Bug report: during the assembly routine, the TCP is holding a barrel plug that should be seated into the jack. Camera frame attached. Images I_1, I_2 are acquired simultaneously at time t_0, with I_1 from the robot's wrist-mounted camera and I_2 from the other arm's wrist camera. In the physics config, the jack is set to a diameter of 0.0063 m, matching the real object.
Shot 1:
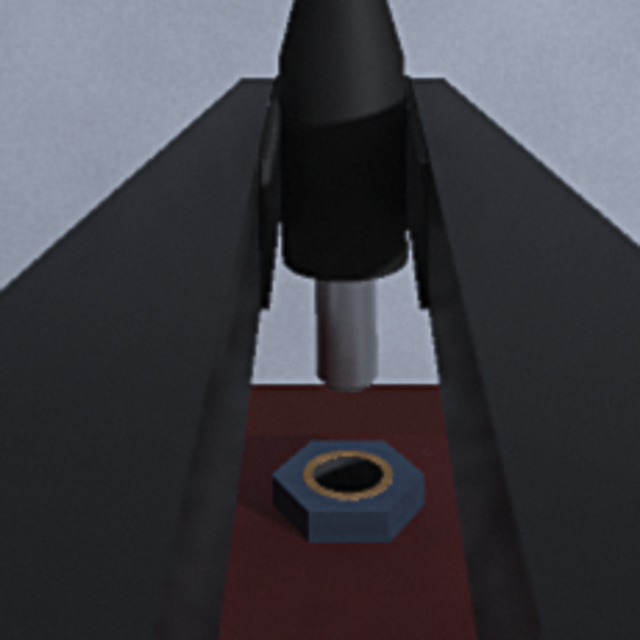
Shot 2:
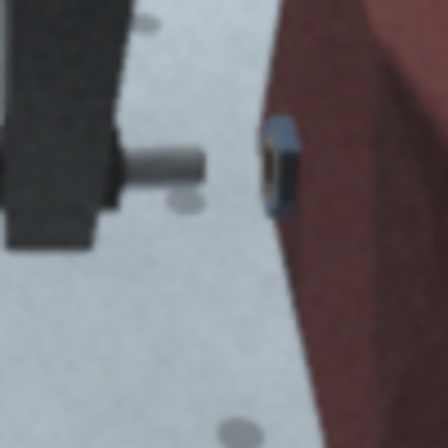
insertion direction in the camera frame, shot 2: [1.00, 0.00, 0.02]
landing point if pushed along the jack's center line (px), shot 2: [268, 168]
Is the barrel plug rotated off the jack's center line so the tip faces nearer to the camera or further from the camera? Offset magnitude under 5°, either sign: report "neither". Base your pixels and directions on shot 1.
neither
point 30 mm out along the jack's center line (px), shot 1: [343, 135]
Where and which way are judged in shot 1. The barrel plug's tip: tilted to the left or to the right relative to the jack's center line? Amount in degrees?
0°
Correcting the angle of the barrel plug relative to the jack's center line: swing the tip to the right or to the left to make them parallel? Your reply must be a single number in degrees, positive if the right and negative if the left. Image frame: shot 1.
0
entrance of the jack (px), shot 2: [268, 168]
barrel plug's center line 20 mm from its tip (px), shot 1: [343, 156]
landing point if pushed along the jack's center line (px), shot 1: [348, 474]
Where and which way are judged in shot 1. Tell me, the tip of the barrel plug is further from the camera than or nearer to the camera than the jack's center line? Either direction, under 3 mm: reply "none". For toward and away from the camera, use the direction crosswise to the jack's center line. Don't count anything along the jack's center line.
none
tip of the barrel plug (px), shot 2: [204, 168]
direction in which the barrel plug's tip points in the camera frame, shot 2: [1.00, -0.01, 0.02]
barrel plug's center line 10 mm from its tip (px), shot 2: [125, 168]
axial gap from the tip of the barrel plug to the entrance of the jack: 8.1 mm
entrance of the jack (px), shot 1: [348, 474]
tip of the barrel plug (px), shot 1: [347, 382]
